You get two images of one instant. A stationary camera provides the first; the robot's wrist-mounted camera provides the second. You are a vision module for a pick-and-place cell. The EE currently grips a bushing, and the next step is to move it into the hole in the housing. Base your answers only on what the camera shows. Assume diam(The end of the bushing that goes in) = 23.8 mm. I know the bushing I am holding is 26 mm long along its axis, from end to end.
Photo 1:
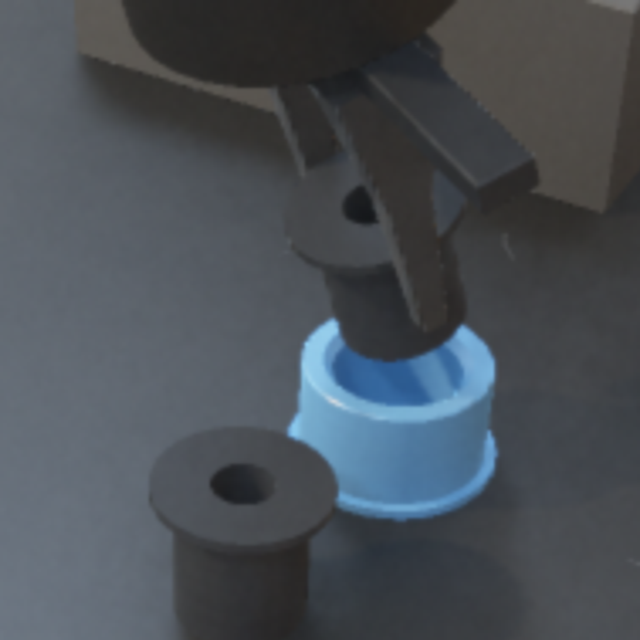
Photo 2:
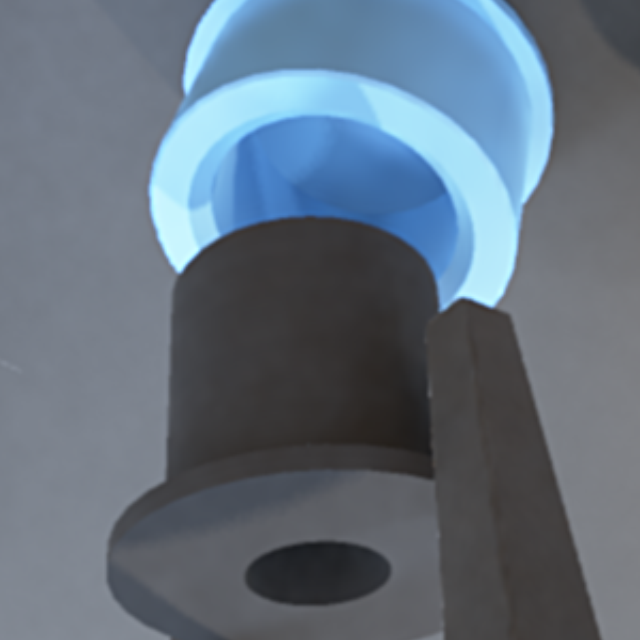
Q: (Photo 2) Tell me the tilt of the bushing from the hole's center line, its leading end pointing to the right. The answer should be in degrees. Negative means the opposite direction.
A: -16

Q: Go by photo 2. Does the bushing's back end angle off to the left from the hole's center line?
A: no

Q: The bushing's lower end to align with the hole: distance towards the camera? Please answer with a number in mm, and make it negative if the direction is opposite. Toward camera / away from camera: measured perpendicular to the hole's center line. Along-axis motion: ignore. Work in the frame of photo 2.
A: 0.1

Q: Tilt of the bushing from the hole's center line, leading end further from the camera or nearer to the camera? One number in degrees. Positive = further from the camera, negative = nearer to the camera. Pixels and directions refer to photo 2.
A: -7

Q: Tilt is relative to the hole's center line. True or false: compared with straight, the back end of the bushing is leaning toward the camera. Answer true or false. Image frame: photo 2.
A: false
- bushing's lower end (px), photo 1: (402,314)
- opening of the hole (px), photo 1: (398,361)
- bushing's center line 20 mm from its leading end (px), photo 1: (381,230)
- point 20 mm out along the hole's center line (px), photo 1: (406,268)
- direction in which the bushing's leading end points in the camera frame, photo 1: [0.21, 0.58, 0.79]
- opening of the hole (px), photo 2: (329,231)
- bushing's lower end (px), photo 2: (305,303)
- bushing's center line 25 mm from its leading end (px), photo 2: (317,559)
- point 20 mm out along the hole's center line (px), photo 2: (282,381)
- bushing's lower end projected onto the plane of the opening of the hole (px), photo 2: (327,232)
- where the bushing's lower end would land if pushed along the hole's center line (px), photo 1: (398,361)

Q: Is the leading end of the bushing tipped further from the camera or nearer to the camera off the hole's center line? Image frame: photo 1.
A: further
